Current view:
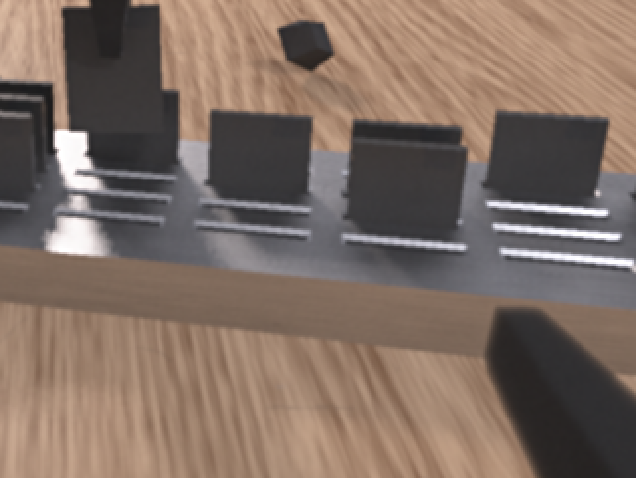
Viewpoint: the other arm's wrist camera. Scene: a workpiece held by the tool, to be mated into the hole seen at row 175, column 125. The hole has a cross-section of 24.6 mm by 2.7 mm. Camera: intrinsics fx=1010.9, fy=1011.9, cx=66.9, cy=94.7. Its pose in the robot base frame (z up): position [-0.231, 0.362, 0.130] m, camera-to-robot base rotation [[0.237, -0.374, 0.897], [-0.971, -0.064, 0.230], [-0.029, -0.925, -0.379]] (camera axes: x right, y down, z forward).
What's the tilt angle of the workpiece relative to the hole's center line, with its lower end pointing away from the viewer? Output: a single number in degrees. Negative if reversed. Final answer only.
-7
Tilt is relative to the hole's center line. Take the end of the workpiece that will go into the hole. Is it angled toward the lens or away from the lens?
Toward the lens
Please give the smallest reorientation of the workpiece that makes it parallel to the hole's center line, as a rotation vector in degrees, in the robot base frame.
[3, -7, 0]
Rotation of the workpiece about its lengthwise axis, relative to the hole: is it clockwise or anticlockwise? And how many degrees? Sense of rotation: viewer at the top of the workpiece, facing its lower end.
3° anticlockwise
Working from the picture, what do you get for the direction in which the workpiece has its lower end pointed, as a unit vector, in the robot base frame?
[-0.12, -0.06, -0.99]
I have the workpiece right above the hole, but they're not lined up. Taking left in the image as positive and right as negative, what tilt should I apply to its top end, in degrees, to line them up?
-2°
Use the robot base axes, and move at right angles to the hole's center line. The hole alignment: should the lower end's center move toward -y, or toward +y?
-y
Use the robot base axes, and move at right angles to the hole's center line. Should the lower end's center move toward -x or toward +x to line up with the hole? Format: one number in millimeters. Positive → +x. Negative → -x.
-4.0
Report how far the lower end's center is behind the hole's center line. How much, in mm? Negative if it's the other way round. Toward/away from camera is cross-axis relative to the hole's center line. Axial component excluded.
4.5
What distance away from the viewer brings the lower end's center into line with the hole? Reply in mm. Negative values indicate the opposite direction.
-4.5
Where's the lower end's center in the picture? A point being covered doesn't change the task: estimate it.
(116, 132)
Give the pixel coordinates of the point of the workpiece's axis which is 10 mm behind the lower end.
(114, 93)
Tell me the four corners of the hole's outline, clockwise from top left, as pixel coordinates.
(78, 169), (175, 177), (173, 182), (76, 174)
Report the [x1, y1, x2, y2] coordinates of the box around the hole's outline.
[76, 169, 175, 182]
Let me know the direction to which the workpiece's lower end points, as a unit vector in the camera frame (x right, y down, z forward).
[0.06, 0.97, 0.25]
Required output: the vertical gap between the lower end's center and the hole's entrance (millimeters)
9.9
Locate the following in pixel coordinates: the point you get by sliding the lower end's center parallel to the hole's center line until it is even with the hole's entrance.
(117, 167)
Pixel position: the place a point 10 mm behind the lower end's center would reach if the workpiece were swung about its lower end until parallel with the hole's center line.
(116, 95)
